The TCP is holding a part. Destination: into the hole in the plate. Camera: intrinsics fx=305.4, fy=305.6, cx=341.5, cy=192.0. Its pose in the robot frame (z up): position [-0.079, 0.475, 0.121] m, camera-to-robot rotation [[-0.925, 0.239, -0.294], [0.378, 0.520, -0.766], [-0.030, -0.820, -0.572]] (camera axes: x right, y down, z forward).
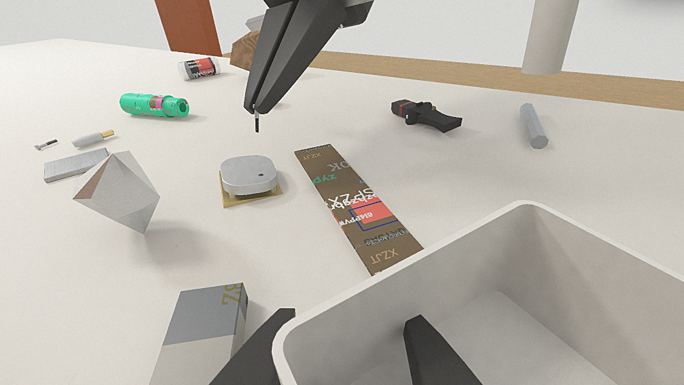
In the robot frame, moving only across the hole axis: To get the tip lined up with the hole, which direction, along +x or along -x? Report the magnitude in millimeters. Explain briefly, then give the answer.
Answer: Move right ≈ -0.1 mm, along [-0.99, 0.13, -0.10]
Move to the far side ≈ -2.8 mm, along [-0.13, -0.99, -0.01]
x: -0.1 × -0.99 + -2.8 × -0.13 = 0.5 mm
Final answer: 0.5 mm +x

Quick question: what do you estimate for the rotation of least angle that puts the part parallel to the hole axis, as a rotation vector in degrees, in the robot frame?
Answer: [-20, 7, -2]

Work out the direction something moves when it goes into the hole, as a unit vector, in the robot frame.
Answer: [0.10, 0.00, -0.99]

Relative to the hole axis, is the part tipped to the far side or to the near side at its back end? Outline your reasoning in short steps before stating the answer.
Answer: If it were straight, the part would be seen about 68° from end-on
It's seen about 90° from end-on
Its back end leans 90 - 68 = 22° to the far side, so its tip points to the near side
Final answer: Far side

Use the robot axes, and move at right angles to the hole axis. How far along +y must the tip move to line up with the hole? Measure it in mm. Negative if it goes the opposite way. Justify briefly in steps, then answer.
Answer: Move right ≈ -0.1 mm, along [-0.99, 0.13, -0.10]
Move to the far side ≈ -2.8 mm, along [-0.13, -0.99, -0.01]
y: -0.1 × 0.13 + -2.8 × -0.99 = 2.8 mm
Final answer: 2.8

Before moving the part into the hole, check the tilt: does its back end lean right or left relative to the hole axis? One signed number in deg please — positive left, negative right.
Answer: -4
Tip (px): (257,132)
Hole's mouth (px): (260,174)
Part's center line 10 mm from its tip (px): (256,116)
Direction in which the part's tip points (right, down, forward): [-0.03, 0.98, 0.19]

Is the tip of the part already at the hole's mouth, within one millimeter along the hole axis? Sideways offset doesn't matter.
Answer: No
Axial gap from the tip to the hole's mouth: 30.0 mm
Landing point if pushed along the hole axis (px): (260,172)
